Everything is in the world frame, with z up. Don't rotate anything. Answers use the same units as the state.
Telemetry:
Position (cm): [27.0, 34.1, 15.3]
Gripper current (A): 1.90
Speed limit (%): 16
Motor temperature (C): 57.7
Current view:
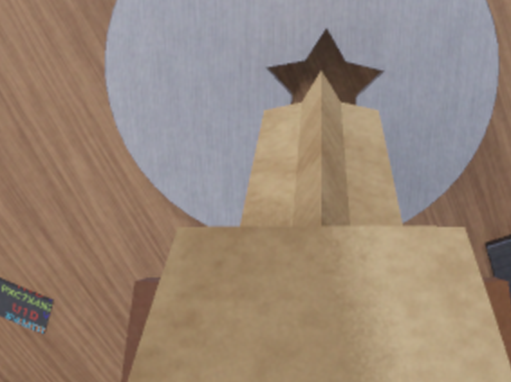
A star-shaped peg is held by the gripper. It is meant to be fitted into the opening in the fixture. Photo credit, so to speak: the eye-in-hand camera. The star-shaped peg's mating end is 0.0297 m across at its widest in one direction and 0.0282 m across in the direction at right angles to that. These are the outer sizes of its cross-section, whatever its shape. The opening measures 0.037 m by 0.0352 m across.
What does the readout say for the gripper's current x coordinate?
27.0 cm
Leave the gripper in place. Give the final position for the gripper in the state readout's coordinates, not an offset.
[27.0, 34.1, 15.3]
